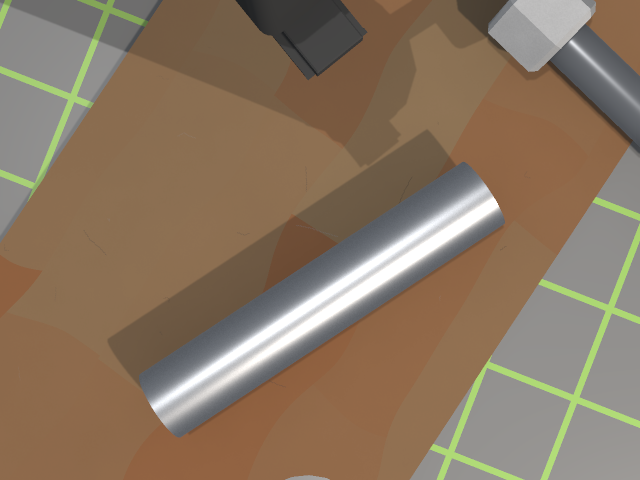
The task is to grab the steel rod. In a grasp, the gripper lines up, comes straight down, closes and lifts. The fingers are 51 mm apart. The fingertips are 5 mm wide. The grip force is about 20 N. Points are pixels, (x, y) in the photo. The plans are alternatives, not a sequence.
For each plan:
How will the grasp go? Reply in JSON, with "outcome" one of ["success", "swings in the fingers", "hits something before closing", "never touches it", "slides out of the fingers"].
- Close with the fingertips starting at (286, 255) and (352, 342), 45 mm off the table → {"outcome": "never touches it"}
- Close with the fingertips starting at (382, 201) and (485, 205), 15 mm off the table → {"outcome": "hits something before closing"}
